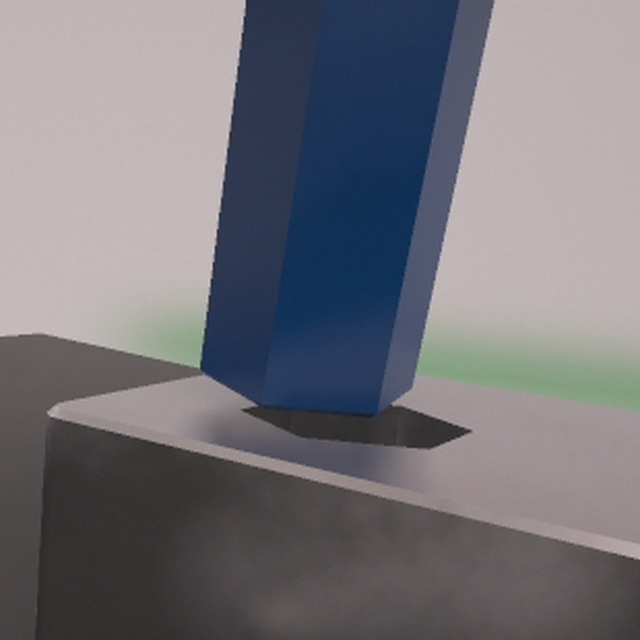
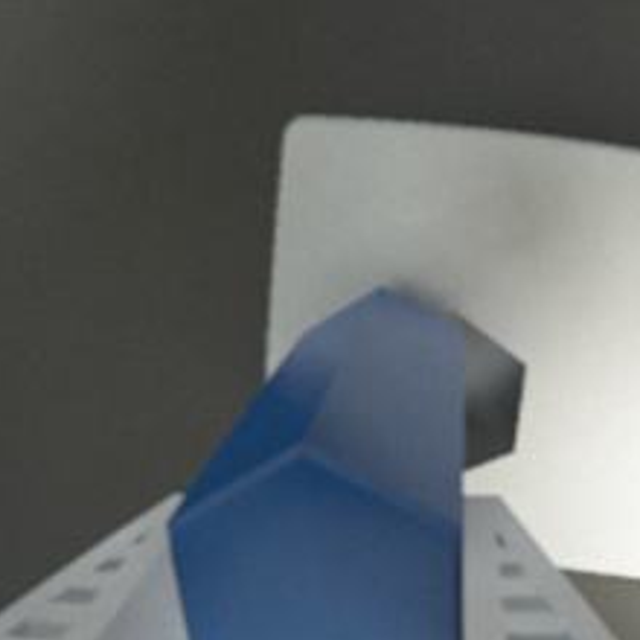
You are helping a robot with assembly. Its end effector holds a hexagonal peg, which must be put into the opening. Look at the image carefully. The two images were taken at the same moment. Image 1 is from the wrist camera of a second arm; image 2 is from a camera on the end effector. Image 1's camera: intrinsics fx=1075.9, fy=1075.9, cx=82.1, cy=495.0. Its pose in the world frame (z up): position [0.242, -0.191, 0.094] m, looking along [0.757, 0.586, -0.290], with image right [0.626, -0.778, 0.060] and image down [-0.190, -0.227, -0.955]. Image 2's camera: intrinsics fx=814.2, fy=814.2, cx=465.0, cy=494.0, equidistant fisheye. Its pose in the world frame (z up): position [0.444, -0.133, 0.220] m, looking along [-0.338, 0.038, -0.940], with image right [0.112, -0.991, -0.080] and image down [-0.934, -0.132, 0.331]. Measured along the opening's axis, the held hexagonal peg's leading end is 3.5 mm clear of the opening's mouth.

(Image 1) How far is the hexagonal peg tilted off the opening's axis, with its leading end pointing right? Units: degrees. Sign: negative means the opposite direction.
-2.7

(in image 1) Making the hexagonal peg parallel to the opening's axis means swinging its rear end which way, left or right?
Left

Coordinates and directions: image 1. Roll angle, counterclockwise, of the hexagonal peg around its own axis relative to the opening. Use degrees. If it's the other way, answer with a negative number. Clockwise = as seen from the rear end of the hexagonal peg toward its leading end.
6.0

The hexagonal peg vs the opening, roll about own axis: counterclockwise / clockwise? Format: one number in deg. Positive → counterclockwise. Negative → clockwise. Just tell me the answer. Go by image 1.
6.0

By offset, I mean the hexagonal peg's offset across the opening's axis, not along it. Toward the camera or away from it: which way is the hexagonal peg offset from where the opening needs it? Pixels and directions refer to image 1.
Away

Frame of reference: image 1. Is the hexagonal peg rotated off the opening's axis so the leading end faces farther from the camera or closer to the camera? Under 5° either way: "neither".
Farther
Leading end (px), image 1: (304, 384)
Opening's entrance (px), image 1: (355, 420)
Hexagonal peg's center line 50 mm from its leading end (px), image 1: (357, 73)
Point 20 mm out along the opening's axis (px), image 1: (372, 297)
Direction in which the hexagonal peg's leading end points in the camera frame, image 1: [-0.08, 0.91, 0.41]
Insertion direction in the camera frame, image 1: [-0.06, 0.96, 0.29]
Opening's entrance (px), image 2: (443, 399)
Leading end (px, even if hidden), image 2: (384, 373)
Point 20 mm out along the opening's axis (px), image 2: (431, 423)
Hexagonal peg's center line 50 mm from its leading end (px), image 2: (353, 473)
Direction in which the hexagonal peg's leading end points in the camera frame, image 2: [0.00, -0.43, 0.91]
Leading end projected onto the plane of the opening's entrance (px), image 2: (387, 370)
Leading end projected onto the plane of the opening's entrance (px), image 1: (302, 403)
